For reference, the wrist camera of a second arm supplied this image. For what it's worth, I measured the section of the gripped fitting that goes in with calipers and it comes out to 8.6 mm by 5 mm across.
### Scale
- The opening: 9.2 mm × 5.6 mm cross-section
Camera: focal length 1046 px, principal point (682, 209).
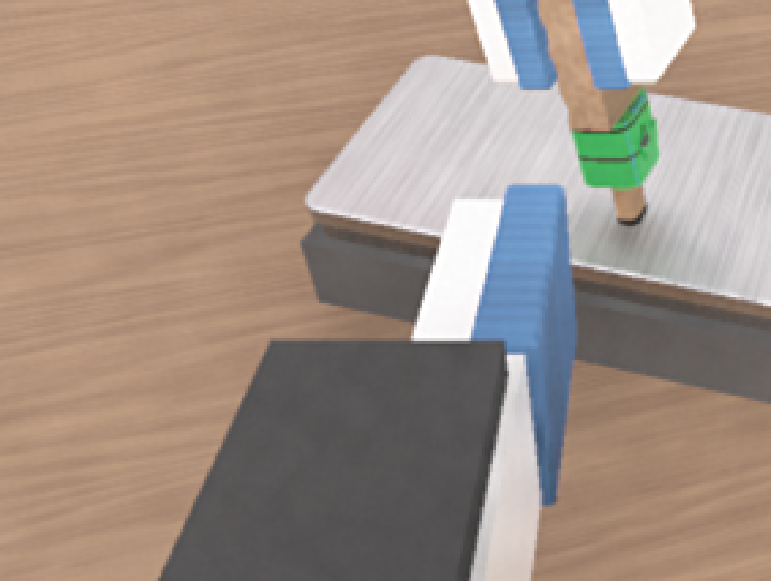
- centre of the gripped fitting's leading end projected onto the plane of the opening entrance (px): (632, 211)
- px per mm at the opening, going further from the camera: 3.2
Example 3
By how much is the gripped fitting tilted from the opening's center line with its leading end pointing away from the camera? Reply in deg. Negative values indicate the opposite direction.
-9
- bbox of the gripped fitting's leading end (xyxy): [618, 198, 645, 220]
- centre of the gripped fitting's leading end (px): (632, 209)
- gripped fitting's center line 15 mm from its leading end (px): (618, 149)
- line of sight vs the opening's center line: 48 degrees
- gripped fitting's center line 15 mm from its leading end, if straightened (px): (631, 154)
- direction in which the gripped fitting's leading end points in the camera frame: [0.17, 0.82, 0.55]
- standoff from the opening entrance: 1 mm
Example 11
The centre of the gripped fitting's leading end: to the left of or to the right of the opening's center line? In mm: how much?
0 mm
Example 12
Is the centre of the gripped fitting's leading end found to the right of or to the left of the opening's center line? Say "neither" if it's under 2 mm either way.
neither
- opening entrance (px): (632, 211)
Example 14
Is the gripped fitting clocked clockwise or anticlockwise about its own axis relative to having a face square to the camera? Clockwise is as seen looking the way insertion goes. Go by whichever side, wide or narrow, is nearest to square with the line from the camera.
clockwise
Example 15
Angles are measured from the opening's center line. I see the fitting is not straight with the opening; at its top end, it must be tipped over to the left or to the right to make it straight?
It must be tipped to the right.
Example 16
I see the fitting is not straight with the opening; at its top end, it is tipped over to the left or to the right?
It is tipped to the left.
